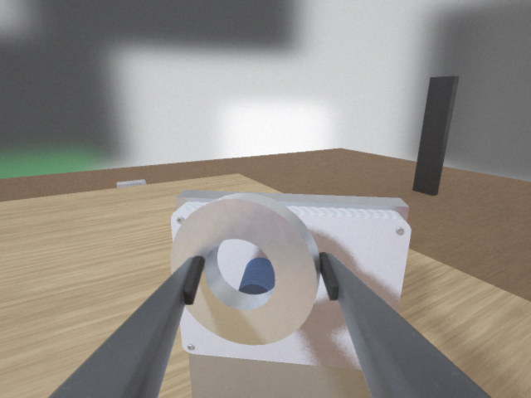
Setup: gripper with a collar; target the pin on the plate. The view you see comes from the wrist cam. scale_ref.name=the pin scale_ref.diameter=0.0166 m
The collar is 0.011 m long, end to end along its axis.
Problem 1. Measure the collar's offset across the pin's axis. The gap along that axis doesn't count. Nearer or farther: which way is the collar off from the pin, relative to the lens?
Nearer
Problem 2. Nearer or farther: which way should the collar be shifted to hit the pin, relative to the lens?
Farther
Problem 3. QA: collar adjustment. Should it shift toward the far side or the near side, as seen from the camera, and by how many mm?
Far side, 29.0 mm
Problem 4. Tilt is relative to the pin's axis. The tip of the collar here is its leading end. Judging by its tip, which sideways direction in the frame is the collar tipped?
Right
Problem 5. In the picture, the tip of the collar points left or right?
right
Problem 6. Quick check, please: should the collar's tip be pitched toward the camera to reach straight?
Yes
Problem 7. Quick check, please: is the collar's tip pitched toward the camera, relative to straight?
No
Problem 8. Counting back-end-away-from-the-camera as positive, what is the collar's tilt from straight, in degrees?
-2.6 degrees
